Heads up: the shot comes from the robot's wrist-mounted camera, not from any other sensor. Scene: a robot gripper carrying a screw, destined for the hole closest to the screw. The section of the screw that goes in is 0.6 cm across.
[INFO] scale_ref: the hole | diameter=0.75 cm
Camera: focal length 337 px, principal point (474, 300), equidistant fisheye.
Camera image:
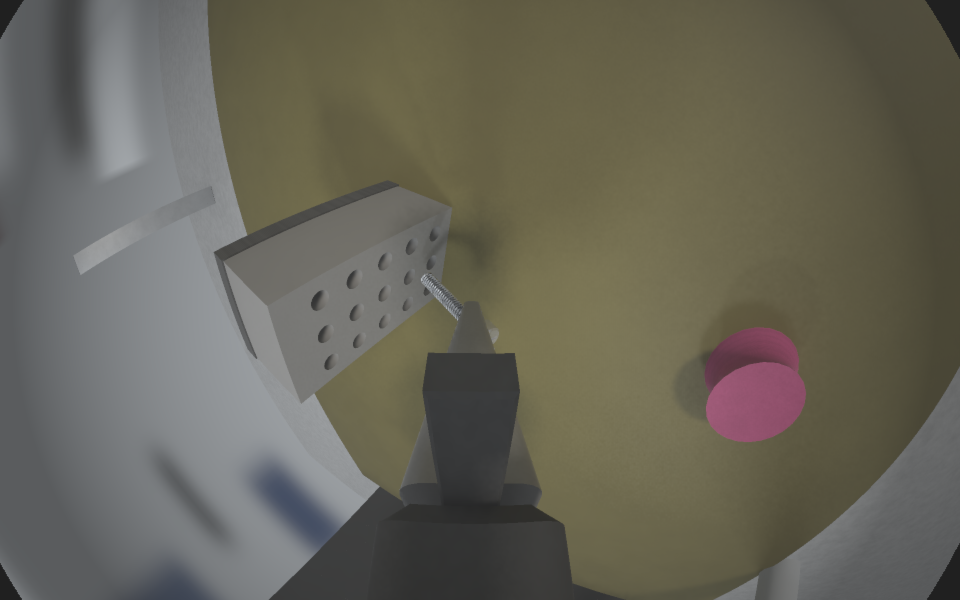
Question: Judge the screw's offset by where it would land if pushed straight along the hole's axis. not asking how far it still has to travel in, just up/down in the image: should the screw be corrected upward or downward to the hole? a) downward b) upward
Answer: a
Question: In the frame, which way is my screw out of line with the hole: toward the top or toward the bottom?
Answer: top
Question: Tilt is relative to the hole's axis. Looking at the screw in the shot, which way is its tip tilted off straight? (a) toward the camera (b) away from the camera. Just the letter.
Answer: b
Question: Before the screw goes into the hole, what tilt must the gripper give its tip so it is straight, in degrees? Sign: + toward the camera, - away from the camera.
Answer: +13.4°
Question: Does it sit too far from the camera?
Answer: Yes.
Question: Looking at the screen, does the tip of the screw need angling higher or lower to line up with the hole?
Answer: Lower
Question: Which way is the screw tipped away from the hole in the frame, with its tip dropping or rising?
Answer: rising
